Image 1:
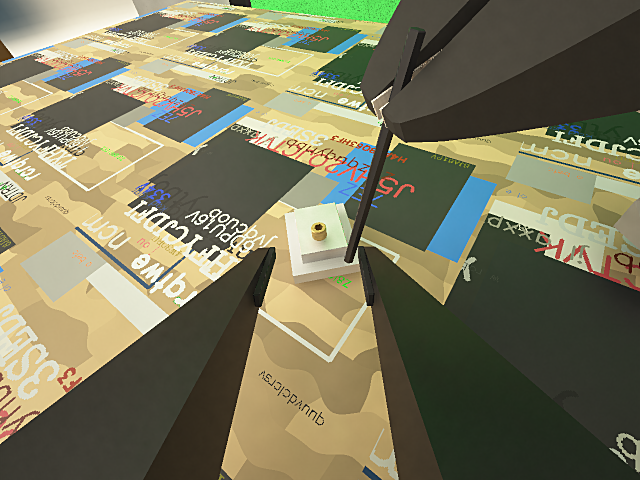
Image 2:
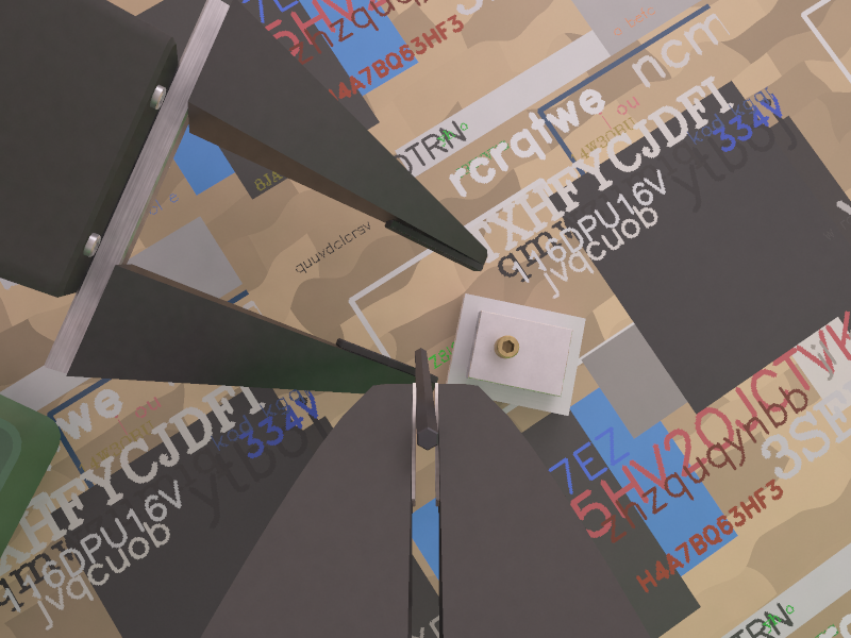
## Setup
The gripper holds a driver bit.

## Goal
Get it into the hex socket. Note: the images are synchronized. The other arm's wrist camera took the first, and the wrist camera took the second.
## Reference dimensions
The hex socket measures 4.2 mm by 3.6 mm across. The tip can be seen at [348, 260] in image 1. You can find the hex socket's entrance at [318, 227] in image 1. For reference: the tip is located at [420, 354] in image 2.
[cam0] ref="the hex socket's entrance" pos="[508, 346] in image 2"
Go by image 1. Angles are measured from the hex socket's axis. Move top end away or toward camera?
toward
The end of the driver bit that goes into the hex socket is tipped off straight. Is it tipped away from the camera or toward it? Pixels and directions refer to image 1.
toward
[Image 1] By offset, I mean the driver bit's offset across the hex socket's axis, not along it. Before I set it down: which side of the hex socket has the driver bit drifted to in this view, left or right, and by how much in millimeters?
Right, 11.6 millimeters
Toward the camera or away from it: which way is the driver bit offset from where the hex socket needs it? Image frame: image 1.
Toward
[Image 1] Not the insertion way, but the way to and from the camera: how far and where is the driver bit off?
24.8 mm too close to the camera
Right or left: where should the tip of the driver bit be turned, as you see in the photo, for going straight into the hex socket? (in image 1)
right
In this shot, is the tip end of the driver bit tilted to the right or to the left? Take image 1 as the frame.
It's tilted to the left.
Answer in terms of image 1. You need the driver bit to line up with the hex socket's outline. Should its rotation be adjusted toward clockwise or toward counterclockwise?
It should be adjusted toward clockwise.
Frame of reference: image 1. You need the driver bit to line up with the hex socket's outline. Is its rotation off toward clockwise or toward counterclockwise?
It's off toward counterclockwise.
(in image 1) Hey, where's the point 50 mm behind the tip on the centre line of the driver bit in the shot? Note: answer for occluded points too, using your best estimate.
[383, 143]
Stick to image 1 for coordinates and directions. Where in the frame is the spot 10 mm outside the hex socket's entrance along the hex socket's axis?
[316, 212]
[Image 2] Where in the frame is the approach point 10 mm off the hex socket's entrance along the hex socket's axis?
[514, 345]
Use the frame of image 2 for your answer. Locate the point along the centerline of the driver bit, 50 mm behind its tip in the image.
[424, 397]
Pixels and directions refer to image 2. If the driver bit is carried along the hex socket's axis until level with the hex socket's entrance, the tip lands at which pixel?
[420, 354]
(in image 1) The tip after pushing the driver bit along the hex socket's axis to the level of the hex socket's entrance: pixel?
[348, 270]
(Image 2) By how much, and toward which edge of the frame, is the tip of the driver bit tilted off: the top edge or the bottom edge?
12° toward the top edge
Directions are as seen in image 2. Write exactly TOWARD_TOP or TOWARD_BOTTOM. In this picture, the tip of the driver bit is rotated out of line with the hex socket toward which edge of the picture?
TOWARD_TOP
